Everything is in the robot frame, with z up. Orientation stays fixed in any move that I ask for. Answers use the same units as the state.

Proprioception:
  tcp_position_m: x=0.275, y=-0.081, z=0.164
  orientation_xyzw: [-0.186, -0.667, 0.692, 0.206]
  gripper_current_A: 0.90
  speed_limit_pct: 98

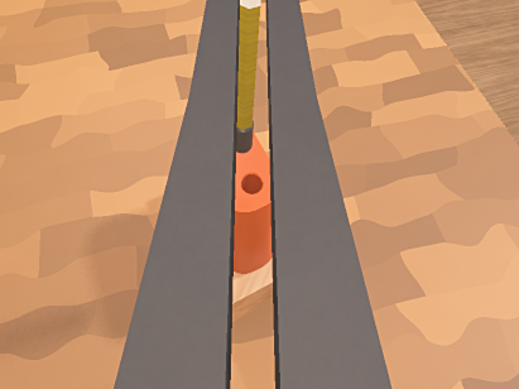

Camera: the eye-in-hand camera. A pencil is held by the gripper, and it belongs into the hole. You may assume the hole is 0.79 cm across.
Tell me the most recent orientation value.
[-0.186, -0.667, 0.692, 0.206]
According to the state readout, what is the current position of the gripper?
x=0.275, y=-0.081, z=0.164
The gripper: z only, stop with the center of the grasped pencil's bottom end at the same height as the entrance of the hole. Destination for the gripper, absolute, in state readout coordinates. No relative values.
x=0.275, y=-0.081, z=0.144
